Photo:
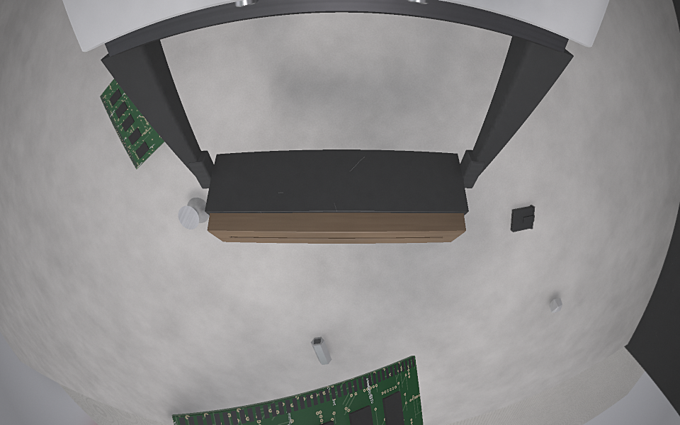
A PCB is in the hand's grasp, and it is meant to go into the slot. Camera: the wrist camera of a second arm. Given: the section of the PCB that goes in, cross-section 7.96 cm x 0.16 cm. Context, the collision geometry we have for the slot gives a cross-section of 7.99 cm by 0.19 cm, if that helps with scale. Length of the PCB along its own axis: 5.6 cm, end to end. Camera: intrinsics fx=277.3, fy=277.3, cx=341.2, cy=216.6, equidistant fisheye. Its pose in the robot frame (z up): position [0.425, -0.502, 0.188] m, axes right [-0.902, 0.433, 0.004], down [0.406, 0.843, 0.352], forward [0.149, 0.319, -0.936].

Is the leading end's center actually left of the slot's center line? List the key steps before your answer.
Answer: Leading end at [324, 387], slot at [335, 238]
Gap along the axis ≈ 47.4 mm
Pushed straight in, it lands at [325, 221]
Its miss has a component of 10.5 px left
Scale that way ≈ 3.08 px/mm
Offset = 10.5 / 3.08 = 3.4 mm
Answer: Yes
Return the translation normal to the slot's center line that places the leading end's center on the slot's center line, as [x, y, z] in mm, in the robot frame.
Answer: [3.0, 12.5, -14.7]
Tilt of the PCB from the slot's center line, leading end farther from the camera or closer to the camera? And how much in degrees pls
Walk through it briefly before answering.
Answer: If it were straight, the PCB would be seen about 105° from end-on
It's seen about 105° from end-on
Its tail end leans 105 - 105 = 0°
Answer: 0°
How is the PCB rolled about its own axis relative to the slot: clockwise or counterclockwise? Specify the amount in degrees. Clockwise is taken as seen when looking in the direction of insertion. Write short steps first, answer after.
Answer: Across its leading end, its midline runs from [179, 414] to [410, 356]
Matched to the slot, that would run from [197, 388] to [458, 361]
So it's rolled about 39° clockwise
Answer: 39° clockwise
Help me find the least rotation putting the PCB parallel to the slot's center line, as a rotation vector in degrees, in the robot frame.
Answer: [3, 4, -6]
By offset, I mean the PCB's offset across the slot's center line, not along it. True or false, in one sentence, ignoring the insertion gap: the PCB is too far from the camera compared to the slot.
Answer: False, it is not too far from the camera.
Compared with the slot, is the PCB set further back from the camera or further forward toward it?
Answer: Further forward
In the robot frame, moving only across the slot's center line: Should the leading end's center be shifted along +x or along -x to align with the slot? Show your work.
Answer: Move right ≈ 3.4 mm, along [-0.89, 0.46, -0.03]
Move farther from the camera ≈ 19.3 mm, along [0.31, 0.57, -0.76]
x: 3.4 × -0.89 + 19.3 × 0.31 = 3.0 mm
Answer: +x
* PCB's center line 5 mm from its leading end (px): [326, 404]
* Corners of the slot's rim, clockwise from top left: [233, 236], [440, 237], [438, 238], [234, 238]
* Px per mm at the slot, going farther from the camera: 0.7
